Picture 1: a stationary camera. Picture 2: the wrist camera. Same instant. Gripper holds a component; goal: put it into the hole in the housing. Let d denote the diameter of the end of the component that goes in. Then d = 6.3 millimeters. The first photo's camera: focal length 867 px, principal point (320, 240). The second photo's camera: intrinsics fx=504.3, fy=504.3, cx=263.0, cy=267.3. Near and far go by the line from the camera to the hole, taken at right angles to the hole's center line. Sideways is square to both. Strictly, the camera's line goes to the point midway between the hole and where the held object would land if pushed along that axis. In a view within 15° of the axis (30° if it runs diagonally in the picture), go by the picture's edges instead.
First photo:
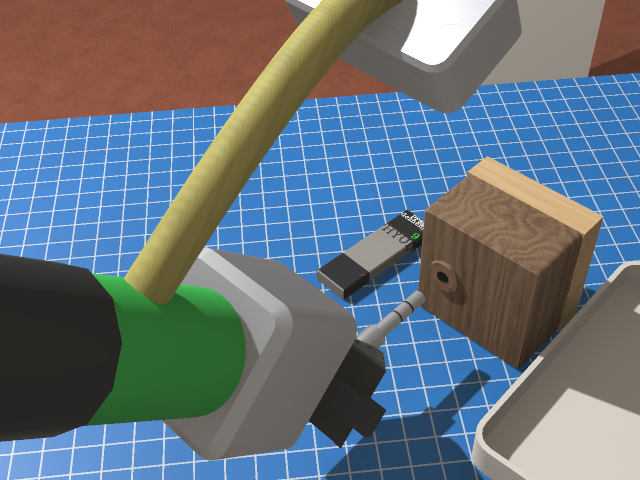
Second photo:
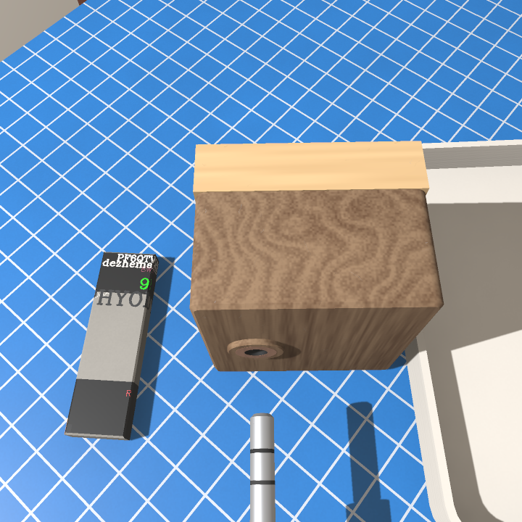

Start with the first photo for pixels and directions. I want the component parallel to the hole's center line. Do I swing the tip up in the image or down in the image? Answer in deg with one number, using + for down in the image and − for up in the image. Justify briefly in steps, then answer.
Tip at (421, 295)
30 mm back along its center line: (376, 334)
If it were straight, that would be at (376, 334)
The difference has a component of 0.0 px down in the image
At about 2.37 px/mm, that's 0.0 / 2.37 = 0.0 mm
Its rear end leans asin(0.0 / 30) = 0° that way
Answer: 0

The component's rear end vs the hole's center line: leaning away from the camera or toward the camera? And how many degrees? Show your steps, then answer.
If it were straight, the component would be seen about 57° from end-on
It's seen about 57° from end-on
Its rear end leans 57 - 57 = 0°
Answer: 0°

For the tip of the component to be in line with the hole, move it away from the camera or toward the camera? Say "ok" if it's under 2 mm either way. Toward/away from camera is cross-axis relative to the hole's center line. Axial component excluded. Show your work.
The first photo: tip at (421, 295), hole at (442, 277)
The second photo: tip at (262, 414), hole at (256, 352)
Let g be the gap along the axis, d the offset away from the first photo's camera, and s the offset downward in the first photo
s ≈ -0.3 mm
In the first photo it looks 12.4 mm out along the axis: 0.82 g + 0.57 d = 12.4
In the second photo it looks 1.6 mm across the axis (right is positive): -0.44 d + 0.9 s = 1.6
Solving: g = 18.1 mm, d = -4.2 mm
Answer: Away
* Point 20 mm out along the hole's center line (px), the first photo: (414, 301)
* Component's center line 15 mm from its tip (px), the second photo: (262, 474)
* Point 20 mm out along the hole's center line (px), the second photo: (256, 423)
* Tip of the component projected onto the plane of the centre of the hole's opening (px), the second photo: (261, 348)
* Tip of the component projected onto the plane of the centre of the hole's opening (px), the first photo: (446, 273)
